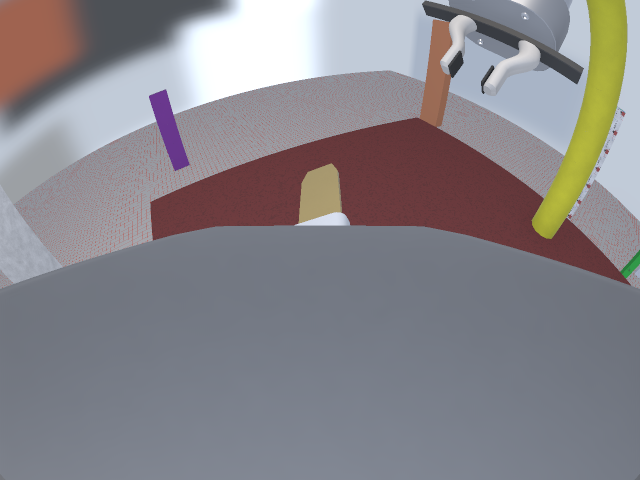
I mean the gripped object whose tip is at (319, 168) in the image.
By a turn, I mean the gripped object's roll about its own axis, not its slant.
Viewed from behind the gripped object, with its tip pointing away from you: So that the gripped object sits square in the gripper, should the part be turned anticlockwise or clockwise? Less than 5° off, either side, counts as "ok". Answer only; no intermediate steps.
Clockwise

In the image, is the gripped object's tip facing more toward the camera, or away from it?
Away
